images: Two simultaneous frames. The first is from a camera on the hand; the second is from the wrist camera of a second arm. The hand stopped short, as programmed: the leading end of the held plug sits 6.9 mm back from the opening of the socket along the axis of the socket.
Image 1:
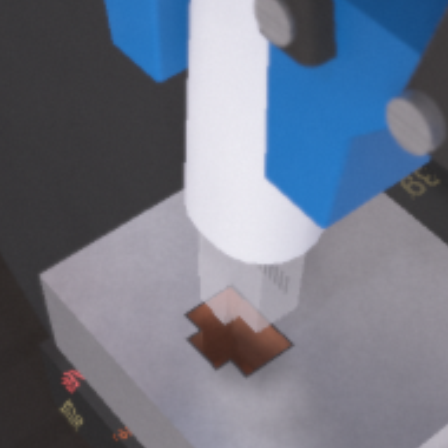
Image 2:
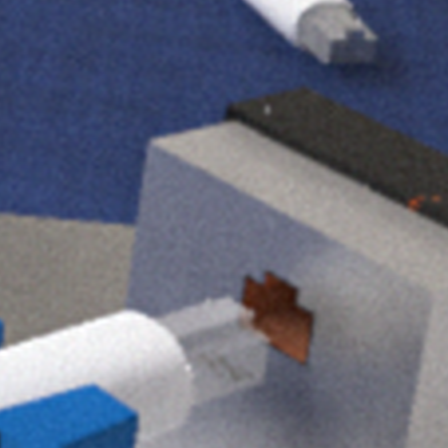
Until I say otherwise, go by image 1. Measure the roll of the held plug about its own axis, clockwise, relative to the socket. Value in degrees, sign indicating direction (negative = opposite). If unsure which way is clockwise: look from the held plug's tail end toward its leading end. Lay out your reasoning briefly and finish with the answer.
Across its leading end, its midline runs from (219,308) to (273,275)
Matched to the socket, that would run from (219,308) to (273,275)
So it's rolled about 0°
=> 0

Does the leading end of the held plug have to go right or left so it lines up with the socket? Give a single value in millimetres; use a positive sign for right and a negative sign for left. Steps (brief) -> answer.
Leading end at (246,291), socket at (238,329)
Gap along the axis ≈ 6.9 mm
Pushed straight in, it lands at (247,324)
Its miss has a component of 8.8 px right
Scale that way ≈ 7.69 px/mm
Offset = 8.8 / 7.69 = 1.1 mm
=> -1.1

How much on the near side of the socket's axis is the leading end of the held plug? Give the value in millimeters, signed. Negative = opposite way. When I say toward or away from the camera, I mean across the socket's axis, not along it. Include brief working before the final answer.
Image 1: leading end at (246,291), socket at (238,329)
Image 2: leading end at (237,340), socket at (275,320)
Let g be the gap along the axis, d the offset away from image 1's camera, and s the offset to the right in image 1
s ≈ 1.1 mm
In image 1 it looks 4.8 mm out along the axis: 0.58 g + 0.81 d - 0.01 s = 4.8
In image 2 it looks 5.6 mm out along the axis: 0.72 g - 0.18 d + 0.67 s = 5.6
Solving: g = 7.0 mm, d = 0.9 mm
=> -0.9

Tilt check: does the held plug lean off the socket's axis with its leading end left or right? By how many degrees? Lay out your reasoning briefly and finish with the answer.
Leading end at (246,291)
30 mm back along its center line: (263,117)
If it were straight, that would be at (244,117)
The difference has a component of 18.7 px right
At about 9.46 px/mm, that's 18.7 / 9.46 = 2.0 mm
Its tail end leans asin(2.0 / 30) = 4° that way, so its leading end points left
=> Left, 4°

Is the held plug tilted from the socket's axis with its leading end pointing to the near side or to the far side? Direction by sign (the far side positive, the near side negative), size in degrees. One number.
0

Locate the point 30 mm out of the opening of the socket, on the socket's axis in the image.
(234,169)

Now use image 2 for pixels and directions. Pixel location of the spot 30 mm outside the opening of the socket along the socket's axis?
(110,369)

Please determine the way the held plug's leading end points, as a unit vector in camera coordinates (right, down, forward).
[0.81, -0.16, 0.56]

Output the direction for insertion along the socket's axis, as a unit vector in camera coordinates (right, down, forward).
[0.78, -0.12, 0.61]

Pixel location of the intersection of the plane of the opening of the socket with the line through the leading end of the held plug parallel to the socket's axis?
(274,329)

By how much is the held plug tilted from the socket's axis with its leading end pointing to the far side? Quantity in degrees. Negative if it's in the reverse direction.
-4

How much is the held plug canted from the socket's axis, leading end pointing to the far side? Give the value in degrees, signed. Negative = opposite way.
-4

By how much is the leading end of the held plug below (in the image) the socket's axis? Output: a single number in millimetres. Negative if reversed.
+1.2

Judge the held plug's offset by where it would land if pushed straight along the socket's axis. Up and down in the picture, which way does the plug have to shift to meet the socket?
Up
